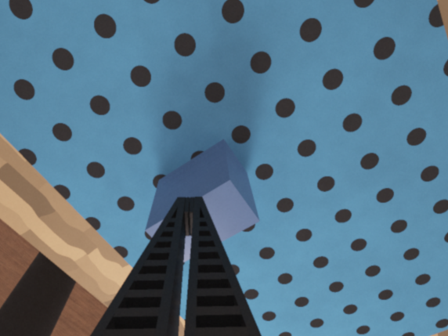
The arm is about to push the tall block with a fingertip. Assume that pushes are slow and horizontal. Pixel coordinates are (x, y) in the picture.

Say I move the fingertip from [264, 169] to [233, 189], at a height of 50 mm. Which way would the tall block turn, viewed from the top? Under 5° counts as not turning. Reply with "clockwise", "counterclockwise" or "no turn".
no turn
